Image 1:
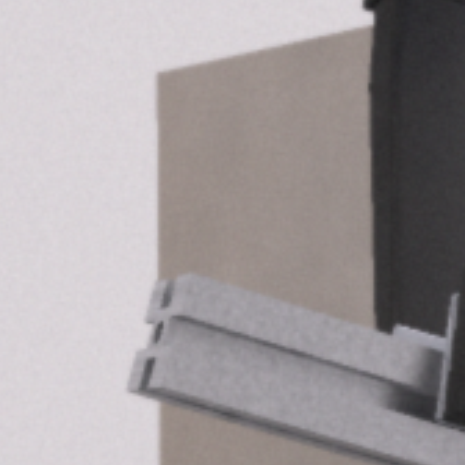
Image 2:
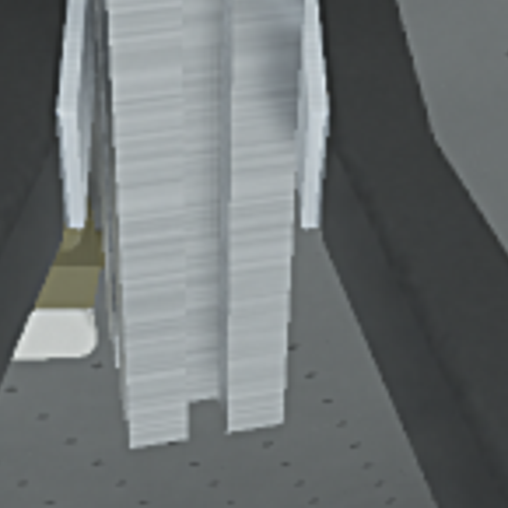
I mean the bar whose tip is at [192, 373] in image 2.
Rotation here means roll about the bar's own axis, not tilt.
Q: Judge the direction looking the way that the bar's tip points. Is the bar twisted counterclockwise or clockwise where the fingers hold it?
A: Counterclockwise
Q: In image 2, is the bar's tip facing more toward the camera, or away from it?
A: Away
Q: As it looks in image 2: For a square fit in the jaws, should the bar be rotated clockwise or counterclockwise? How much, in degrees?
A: Clockwise, 10.4 deg
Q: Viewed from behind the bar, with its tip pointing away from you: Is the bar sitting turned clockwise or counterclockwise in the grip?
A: Counterclockwise
